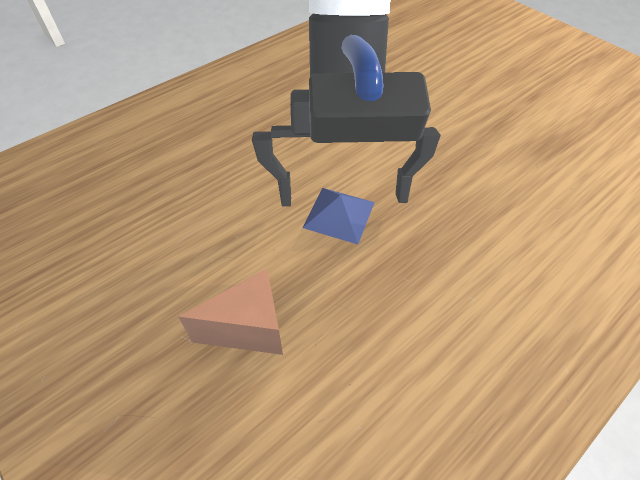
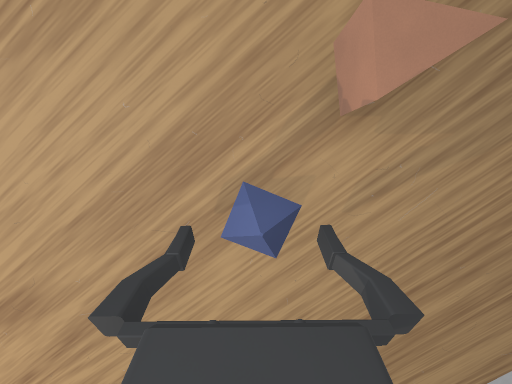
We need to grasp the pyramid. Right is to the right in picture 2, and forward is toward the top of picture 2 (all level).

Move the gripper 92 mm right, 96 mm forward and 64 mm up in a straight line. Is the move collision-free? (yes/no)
yes
